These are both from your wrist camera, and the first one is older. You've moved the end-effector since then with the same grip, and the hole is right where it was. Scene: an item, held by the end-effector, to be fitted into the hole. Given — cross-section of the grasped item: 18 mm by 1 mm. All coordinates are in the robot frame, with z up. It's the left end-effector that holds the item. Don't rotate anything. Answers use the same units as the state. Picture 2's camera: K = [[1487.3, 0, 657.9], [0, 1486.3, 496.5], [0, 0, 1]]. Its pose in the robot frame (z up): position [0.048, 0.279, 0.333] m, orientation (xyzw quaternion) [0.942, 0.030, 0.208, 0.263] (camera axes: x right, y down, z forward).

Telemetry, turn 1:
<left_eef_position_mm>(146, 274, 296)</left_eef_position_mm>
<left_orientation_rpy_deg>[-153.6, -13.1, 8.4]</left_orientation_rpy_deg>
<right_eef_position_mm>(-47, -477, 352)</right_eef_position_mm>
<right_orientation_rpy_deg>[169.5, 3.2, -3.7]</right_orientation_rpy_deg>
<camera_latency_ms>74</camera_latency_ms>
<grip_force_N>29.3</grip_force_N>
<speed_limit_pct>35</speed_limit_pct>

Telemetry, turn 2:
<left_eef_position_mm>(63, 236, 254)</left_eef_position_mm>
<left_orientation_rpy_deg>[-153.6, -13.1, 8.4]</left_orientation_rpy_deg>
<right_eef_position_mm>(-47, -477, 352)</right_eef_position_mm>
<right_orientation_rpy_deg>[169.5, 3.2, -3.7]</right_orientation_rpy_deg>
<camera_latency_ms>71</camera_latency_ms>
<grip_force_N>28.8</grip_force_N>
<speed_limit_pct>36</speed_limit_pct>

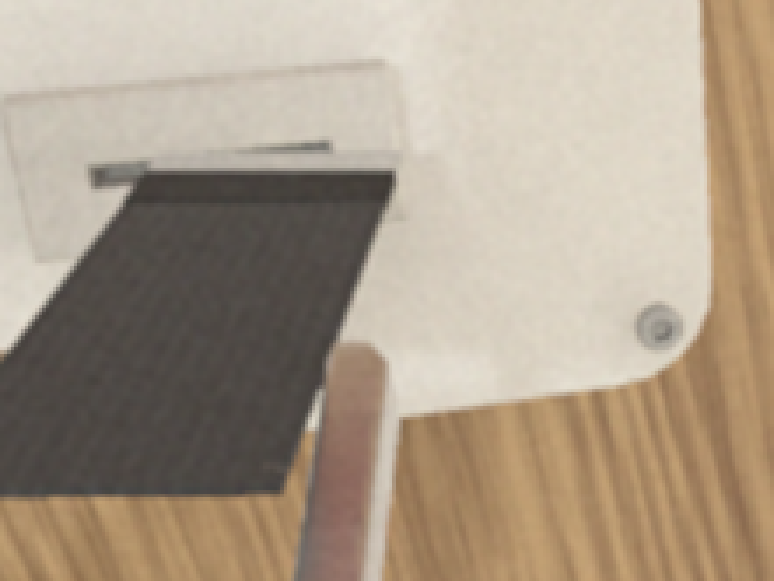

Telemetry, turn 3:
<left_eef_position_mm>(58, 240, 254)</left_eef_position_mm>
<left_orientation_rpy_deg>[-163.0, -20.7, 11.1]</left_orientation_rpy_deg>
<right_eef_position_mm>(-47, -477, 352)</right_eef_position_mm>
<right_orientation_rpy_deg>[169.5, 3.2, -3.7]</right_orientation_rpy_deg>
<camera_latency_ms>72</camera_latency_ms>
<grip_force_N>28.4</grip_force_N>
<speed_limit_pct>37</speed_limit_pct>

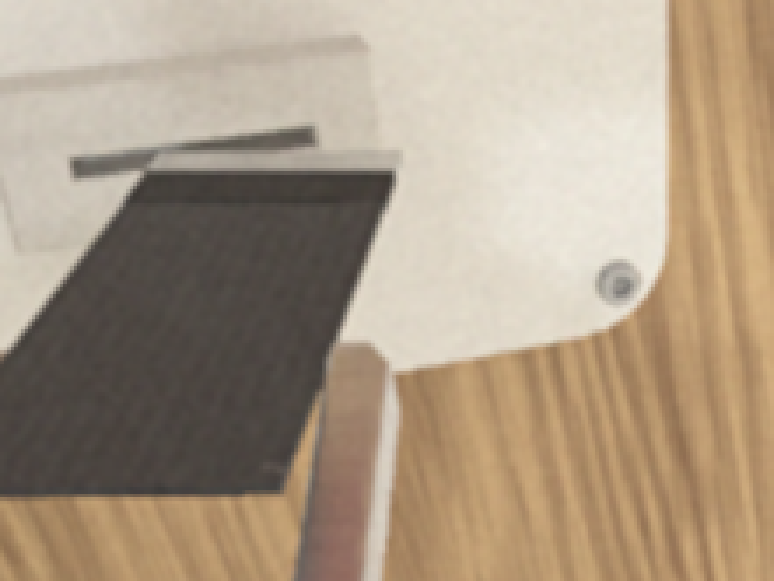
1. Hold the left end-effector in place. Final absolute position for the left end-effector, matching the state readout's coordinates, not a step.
(58, 240, 254)

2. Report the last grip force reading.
28.4 N
